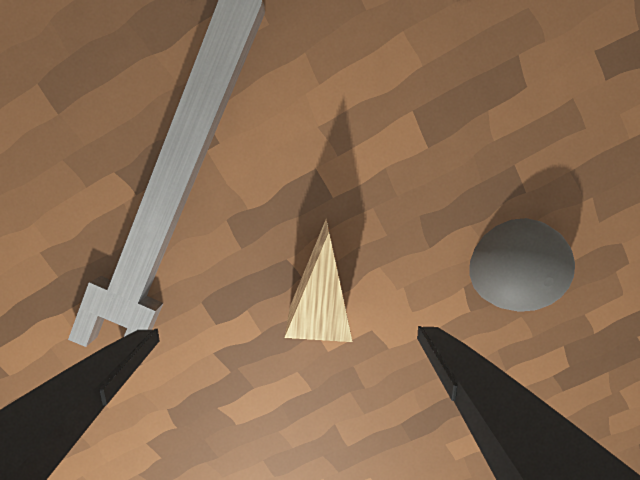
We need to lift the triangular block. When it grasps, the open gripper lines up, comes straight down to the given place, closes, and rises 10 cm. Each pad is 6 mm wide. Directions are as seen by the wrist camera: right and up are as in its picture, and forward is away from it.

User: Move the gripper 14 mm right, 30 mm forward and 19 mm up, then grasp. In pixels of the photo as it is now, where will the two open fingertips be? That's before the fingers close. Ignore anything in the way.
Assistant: [220, 276] and [426, 274]

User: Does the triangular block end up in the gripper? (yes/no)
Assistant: no

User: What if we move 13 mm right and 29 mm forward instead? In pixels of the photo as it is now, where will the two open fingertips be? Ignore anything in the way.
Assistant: [218, 316] and [426, 314]

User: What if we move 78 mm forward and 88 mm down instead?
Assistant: [222, 438] and [379, 436]

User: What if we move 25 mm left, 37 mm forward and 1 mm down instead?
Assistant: [146, 314] and [344, 313]
